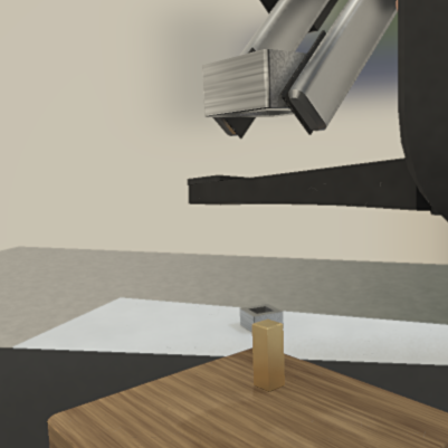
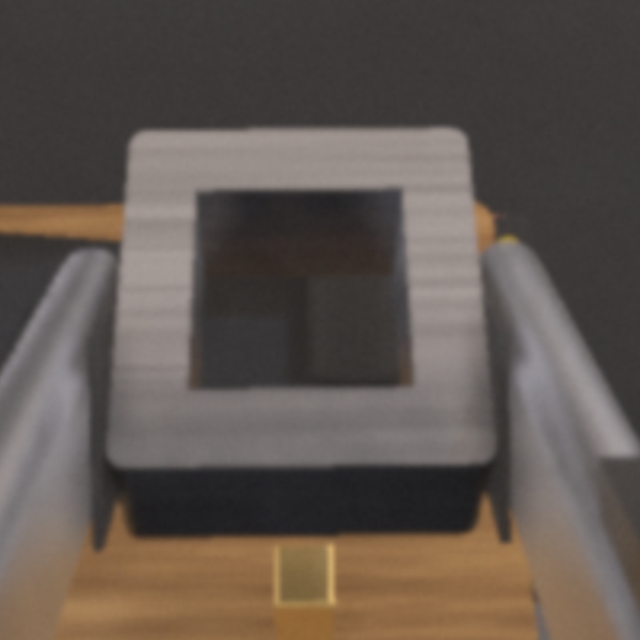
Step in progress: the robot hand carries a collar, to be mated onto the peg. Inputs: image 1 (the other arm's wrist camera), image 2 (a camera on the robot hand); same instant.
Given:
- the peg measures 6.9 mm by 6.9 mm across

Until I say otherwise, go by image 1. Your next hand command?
It's lined up and straight, so guide it straight on.
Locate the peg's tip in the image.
x=267, y=323
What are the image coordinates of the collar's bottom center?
x=269, y=113
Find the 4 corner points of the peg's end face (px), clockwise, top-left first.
x=253, y=323, x=267, y=318, x=281, y=323, x=267, y=327
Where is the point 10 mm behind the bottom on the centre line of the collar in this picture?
x=268, y=79
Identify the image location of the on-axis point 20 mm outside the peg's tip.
x=265, y=260
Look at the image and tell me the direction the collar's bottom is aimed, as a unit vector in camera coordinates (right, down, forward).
[0.05, 0.99, 0.14]
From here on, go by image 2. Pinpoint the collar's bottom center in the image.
x=300, y=367
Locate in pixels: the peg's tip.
x=303, y=574
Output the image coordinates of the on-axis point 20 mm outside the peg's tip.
x=302, y=512
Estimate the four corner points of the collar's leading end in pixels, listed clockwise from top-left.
x=144, y=221, x=452, y=218, x=480, y=536, x=122, y=540
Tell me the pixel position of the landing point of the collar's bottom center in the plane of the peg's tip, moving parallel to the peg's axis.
x=304, y=604
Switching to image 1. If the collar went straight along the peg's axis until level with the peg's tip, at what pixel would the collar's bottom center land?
x=275, y=320
